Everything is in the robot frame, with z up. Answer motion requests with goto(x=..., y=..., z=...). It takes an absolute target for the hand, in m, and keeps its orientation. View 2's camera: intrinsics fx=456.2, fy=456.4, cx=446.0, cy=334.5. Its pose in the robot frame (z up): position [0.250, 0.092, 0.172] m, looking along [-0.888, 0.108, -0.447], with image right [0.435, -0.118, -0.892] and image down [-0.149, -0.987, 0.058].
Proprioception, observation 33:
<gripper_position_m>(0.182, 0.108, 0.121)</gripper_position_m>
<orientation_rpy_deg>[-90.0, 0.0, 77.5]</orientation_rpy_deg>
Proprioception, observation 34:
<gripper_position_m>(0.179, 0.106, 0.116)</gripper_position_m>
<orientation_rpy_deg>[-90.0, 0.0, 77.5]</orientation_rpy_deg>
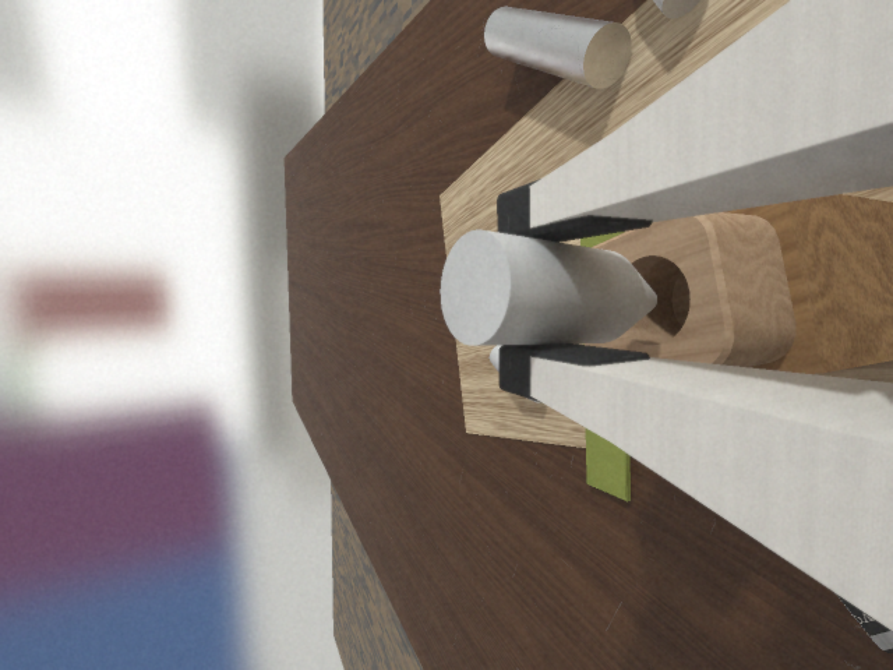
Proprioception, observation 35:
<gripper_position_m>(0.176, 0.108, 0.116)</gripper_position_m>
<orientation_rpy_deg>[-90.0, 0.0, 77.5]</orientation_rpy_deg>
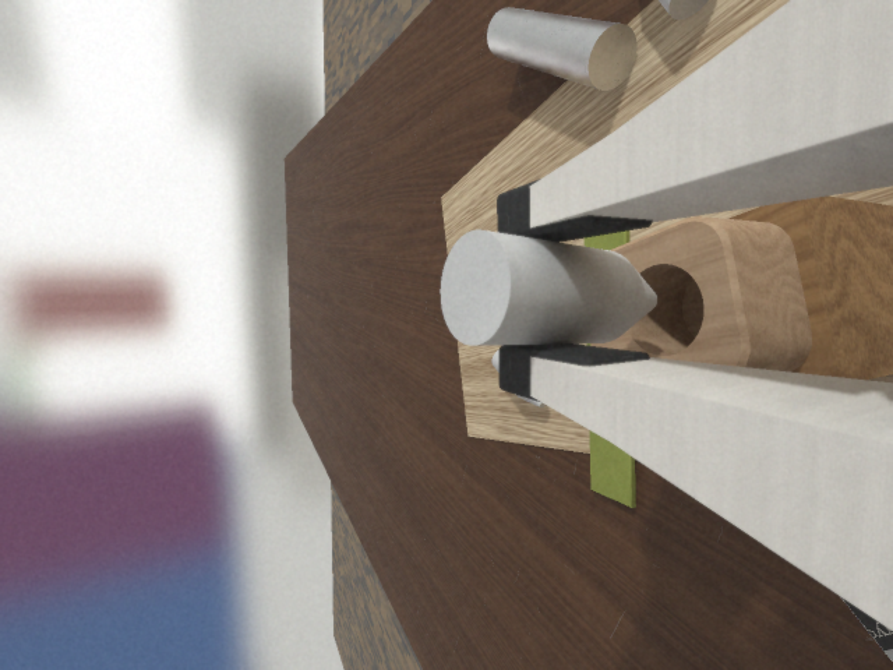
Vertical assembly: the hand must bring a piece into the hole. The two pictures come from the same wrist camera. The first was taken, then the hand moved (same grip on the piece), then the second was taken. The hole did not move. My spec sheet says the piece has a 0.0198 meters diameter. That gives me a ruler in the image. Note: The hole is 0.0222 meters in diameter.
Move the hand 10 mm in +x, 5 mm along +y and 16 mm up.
goto(x=0.186, y=0.113, z=0.132)
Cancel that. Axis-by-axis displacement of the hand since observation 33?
(-0.006, 0.000, -0.005)
